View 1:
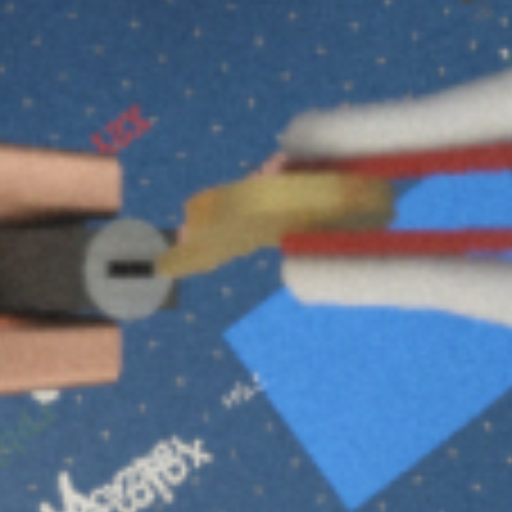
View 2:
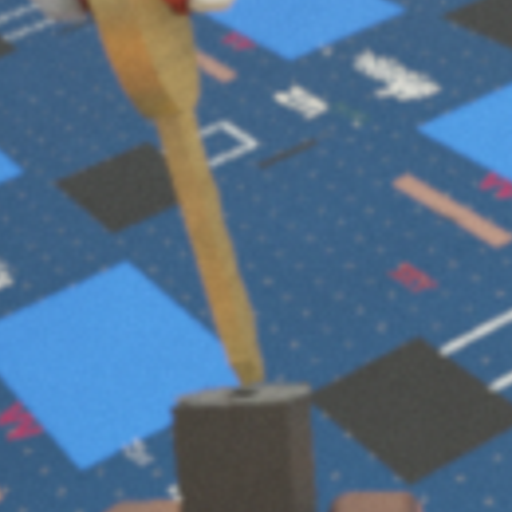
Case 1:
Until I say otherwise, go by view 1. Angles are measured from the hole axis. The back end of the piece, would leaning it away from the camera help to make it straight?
Yes
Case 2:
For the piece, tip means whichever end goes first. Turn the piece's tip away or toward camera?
toward
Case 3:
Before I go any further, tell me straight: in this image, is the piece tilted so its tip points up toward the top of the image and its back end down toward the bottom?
No
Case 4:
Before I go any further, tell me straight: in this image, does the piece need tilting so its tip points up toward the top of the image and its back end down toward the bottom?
Yes
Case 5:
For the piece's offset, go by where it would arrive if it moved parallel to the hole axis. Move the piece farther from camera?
No
